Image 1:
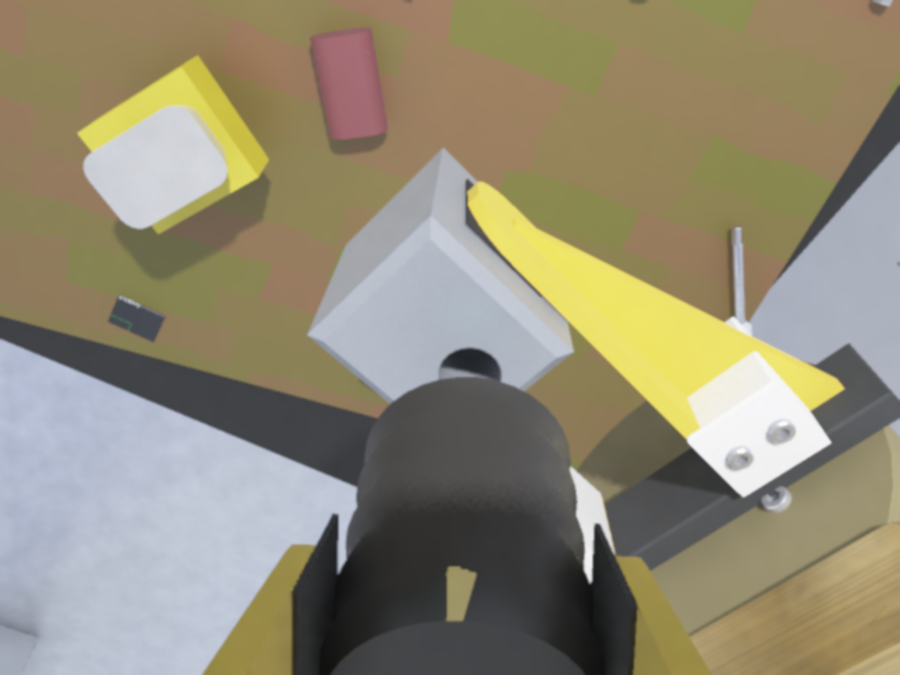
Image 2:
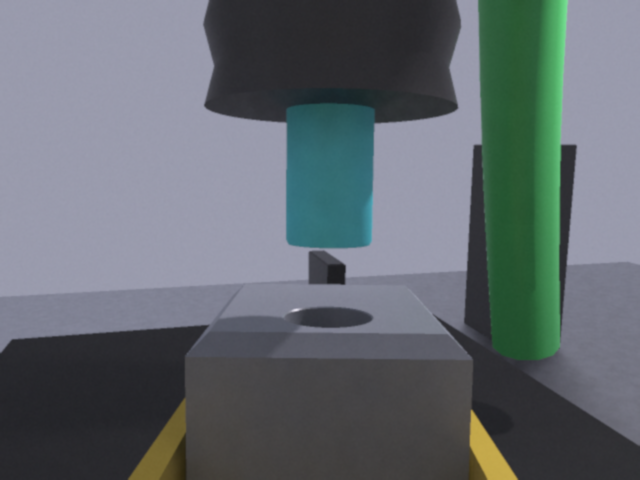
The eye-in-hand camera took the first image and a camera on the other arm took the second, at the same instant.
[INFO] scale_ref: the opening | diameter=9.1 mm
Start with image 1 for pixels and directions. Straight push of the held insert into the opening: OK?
Yes. It's lined up and straight, so slide it straight in.

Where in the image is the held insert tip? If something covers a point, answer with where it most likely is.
(468, 404)

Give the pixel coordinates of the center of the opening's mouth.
(469, 376)

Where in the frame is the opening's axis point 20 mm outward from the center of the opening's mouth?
(467, 459)

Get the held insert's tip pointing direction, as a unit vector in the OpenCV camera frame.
[0.04, -0.47, 0.88]

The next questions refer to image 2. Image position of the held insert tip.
(328, 243)

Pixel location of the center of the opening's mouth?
(327, 316)

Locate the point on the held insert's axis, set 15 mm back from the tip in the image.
(330, 94)

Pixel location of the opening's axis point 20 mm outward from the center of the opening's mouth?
(330, 120)

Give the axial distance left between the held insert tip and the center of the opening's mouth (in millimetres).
7.6

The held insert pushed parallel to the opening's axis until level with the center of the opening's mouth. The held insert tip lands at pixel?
(327, 316)

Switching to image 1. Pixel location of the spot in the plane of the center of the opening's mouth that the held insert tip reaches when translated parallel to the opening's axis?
(469, 376)
